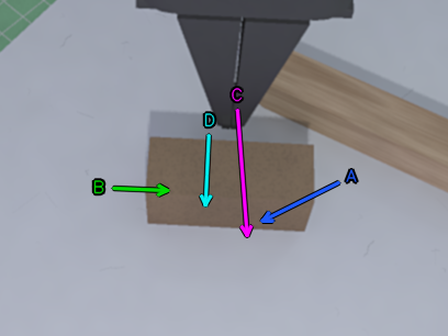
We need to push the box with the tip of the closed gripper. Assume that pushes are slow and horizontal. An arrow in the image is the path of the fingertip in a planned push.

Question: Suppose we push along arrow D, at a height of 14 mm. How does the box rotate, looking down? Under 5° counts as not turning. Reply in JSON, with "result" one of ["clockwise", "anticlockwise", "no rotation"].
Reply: {"result": "anticlockwise"}
